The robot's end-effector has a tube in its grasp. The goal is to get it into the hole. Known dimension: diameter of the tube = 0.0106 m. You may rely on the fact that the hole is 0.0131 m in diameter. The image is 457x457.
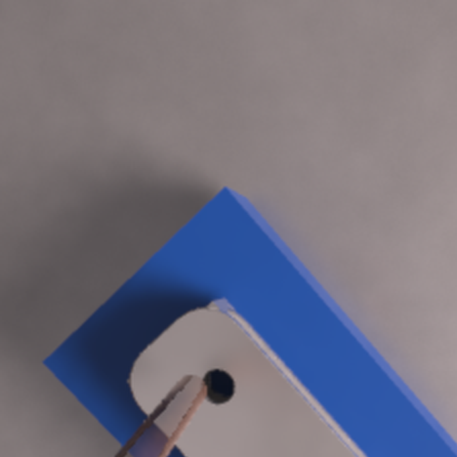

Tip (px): (191, 389)
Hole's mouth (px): (217, 386)
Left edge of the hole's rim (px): (199, 386)
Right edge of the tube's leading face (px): (207, 389)
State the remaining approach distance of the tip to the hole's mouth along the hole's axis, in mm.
Hard to tell from nearly end-on: about 7 to 39 mm. A look from the side would settle it.
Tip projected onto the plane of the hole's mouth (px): (204, 380)
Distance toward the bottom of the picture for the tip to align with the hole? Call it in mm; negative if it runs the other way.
+2
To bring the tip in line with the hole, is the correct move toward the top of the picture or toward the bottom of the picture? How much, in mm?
Down, 2 mm
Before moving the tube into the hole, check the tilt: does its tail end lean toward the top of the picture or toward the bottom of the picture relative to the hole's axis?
Down
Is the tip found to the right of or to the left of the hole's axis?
Left
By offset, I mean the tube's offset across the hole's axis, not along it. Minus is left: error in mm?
-5 mm
